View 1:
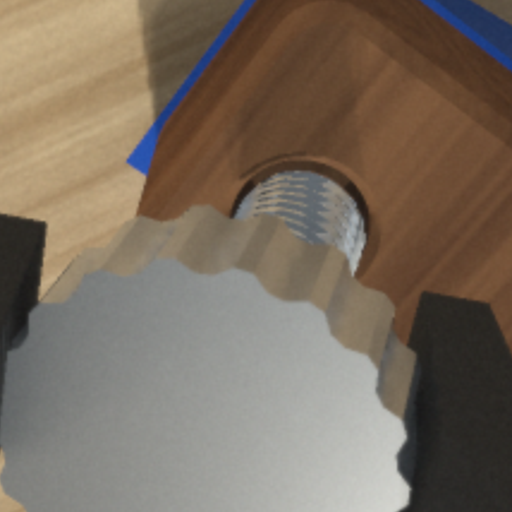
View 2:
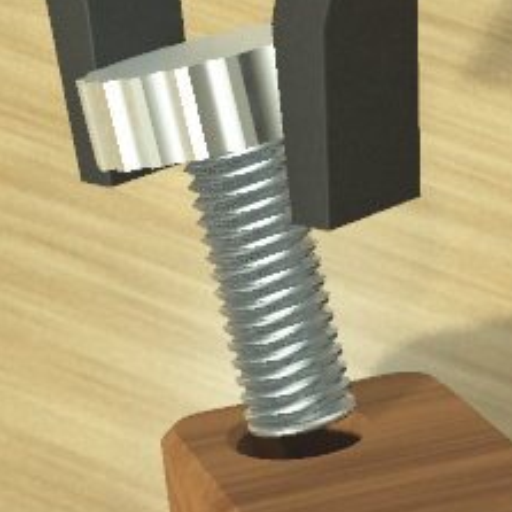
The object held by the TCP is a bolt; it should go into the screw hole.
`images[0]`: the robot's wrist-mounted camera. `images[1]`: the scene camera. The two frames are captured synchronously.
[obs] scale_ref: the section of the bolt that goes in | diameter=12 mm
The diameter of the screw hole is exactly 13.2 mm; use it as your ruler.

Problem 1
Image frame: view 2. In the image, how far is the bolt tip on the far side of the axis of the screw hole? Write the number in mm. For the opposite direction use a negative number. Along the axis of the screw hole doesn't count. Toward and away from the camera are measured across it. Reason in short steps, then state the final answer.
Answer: View 2: tip at [302, 420], screw hole at [297, 431]
View 1: tip at [302, 227], screw hole at [299, 230]
Let g be the gap along the axis, d the offset away from view 2's camera, and s the offset to the right in view 2
s ≈ 0.6 mm
In view 2 it looks 1.2 mm out along the axis: 0.93 g + 0.36 d = 1.2
In view 1 it looks -0.2 mm out along the axis: 0.41 g - 0.72 d - 0.56 s = -0.2
Solving: g = 1.1 mm, d = 0.4 mm
=> 0.4
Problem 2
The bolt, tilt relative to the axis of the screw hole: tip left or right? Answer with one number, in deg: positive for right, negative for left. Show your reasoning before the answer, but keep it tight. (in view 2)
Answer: Tip at [302, 420]
30 mm back along its center line: [235, 144]
If it were straight, that would be at [272, 145]
The difference has a component of 36.5 px left
At about 9.84 px/mm, that's 36.5 / 9.84 = 3.7 mm
Its rear end leans asin(3.7 / 30) = 7° that way, so its tip points right
=> 7
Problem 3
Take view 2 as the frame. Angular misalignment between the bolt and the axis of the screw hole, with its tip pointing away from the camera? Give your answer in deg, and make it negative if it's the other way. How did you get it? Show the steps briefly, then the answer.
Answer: If it were straight, the bolt would be seen about 69° from end-on
It's seen about 76° from end-on
Its rear end leans 76 - 69 = 7° away from the camera, so its tip points toward the camera
=> -7
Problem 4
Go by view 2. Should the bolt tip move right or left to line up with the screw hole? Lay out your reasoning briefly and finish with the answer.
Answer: Tip at [302, 420], screw hole at [297, 431]
Gap along the axis ≈ 1.1 mm
Pushed straight in, it lands at [303, 429]
Its miss has a component of 5.8 px right
Scale that way ≈ 9.56 px/mm
Offset = 5.8 / 9.56 = 0.6 mm
=> left
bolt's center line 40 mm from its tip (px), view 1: [195, 456]
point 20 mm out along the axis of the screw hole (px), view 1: [297, 331]
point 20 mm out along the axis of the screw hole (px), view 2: [278, 251]
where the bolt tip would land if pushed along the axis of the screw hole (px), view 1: [302, 223]
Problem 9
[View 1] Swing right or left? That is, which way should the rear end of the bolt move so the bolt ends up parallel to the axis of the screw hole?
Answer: right
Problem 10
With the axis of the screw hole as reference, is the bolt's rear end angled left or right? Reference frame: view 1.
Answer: left
